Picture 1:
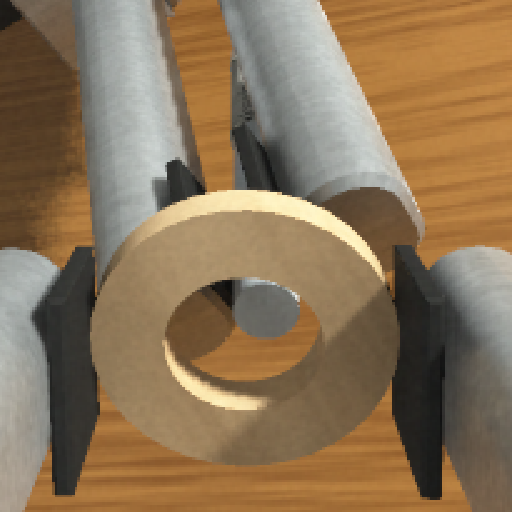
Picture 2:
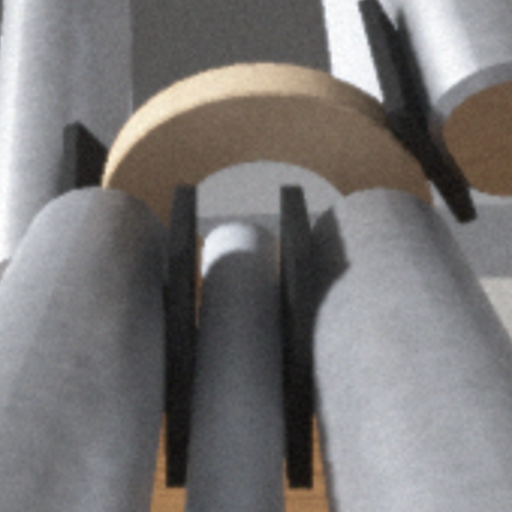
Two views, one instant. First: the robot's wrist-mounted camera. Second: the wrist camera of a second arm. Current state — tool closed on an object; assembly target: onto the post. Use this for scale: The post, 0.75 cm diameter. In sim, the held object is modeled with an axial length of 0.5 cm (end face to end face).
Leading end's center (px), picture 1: [243, 319]
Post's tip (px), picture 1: [266, 311]
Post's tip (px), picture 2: [242, 250]
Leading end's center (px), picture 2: [265, 230]
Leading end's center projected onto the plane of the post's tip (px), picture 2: [265, 241]
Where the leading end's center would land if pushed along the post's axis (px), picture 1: [243, 310]
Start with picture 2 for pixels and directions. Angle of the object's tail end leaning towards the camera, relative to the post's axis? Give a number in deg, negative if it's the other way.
1
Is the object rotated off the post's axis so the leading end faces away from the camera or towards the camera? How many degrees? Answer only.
1 deg away
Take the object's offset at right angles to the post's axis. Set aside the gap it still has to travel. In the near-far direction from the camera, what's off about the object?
It's too near the camera.
